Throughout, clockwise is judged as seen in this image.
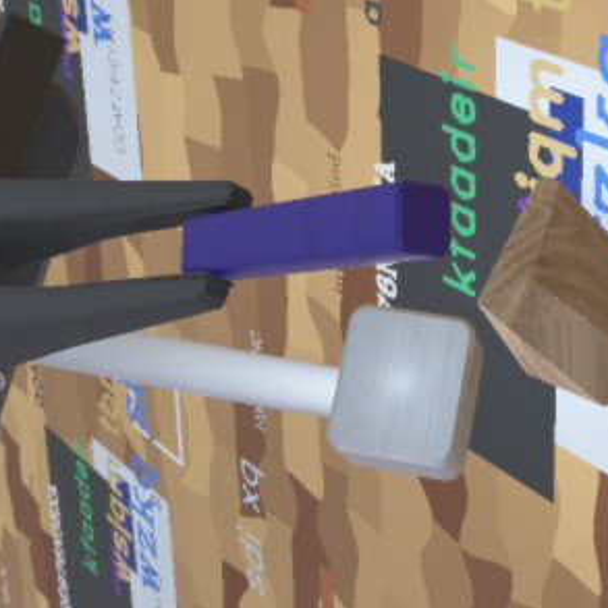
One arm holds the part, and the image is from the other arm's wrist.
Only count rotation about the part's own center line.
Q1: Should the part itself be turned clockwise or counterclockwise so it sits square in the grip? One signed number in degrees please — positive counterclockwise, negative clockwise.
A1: -15.1
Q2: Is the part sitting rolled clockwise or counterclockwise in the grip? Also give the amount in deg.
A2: 15.1° counterclockwise
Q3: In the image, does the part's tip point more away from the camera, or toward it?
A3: Toward
